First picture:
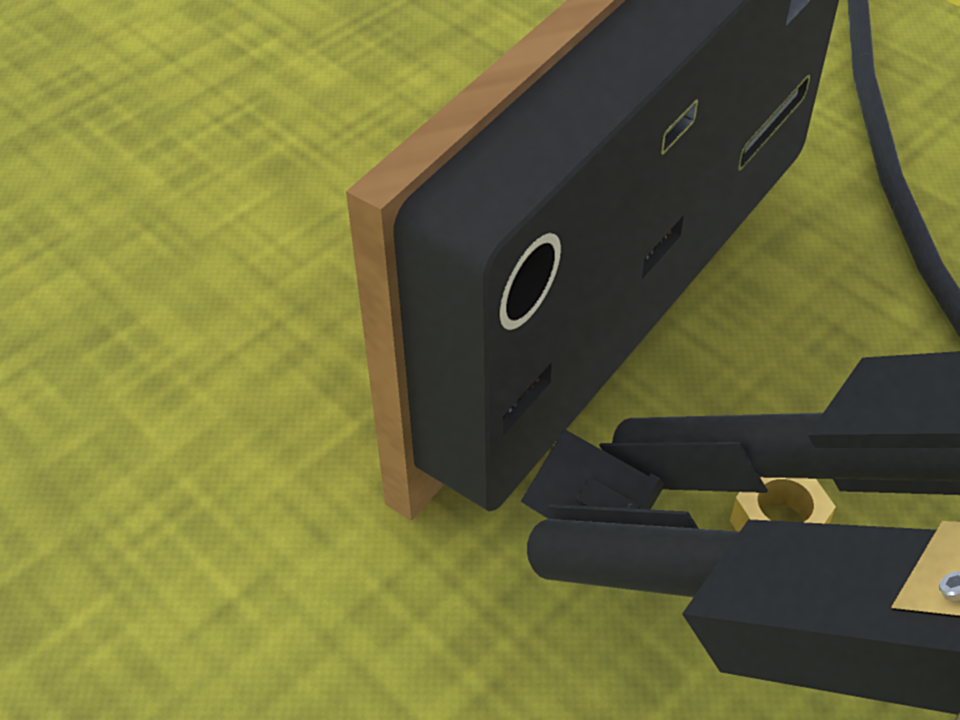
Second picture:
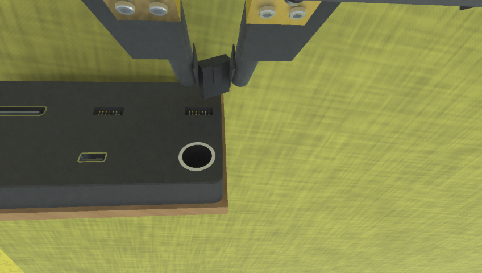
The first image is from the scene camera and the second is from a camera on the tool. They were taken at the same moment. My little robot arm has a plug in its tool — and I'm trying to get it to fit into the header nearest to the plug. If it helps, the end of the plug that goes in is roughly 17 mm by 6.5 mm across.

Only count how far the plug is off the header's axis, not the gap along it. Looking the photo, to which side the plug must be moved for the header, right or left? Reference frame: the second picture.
Left
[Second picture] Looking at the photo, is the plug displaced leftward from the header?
No
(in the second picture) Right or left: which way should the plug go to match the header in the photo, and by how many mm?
Left, 9.8 mm
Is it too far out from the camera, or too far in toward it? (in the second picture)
Too far out from the camera, 4.0 mm.
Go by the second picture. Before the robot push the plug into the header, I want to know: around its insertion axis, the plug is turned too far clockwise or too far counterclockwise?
Too far counterclockwise
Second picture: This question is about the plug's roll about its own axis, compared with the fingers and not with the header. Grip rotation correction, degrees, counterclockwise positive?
-27°
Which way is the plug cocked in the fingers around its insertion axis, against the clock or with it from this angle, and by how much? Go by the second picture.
Against the clock, 27°
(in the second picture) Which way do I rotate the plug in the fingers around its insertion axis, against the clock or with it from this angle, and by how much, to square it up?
With the clock, 27°
